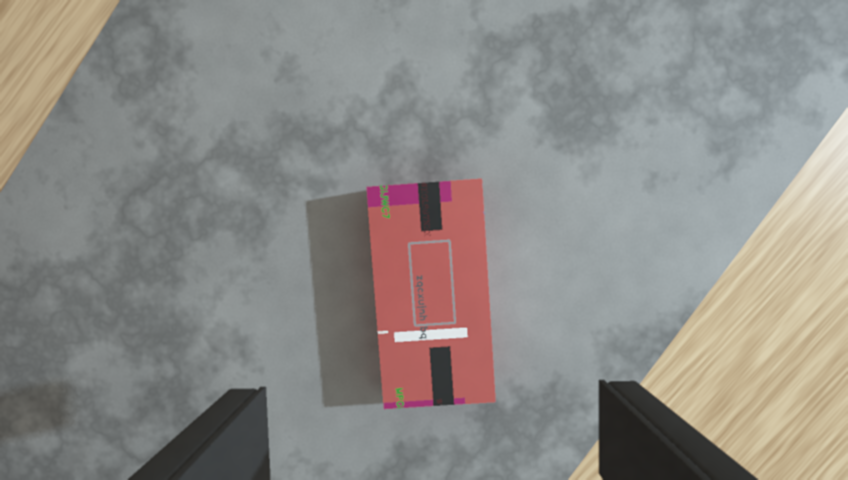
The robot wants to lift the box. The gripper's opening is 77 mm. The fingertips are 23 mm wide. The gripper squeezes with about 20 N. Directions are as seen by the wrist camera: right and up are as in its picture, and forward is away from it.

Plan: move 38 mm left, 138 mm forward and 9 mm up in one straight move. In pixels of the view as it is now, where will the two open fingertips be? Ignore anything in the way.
(292, 304) and (428, 301)

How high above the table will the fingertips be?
-4 mm

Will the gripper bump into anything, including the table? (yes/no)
yes
